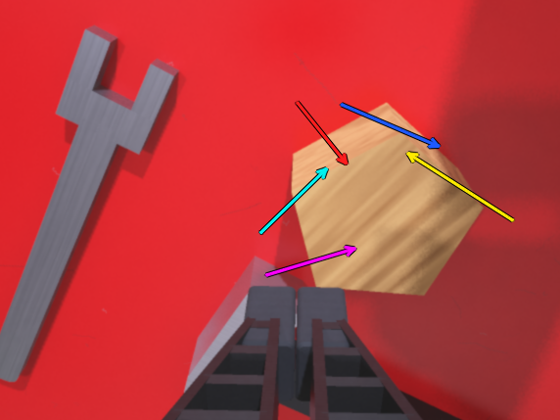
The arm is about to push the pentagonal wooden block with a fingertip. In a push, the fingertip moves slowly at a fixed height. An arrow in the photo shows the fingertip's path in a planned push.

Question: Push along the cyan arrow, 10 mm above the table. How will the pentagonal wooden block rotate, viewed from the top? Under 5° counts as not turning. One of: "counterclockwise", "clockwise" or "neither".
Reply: clockwise
